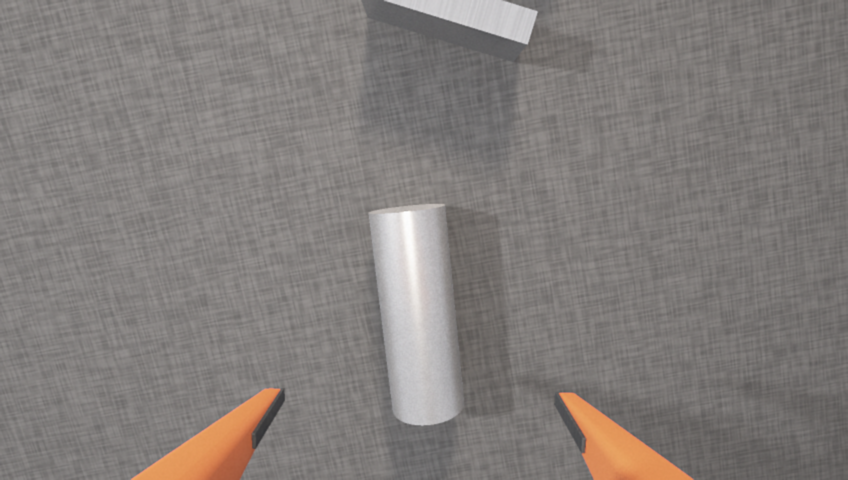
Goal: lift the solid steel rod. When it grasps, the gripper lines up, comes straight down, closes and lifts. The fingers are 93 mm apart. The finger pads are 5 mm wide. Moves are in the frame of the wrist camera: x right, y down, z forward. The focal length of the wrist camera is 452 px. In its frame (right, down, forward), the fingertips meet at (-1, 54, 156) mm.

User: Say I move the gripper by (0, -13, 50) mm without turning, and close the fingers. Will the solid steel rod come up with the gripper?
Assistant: No
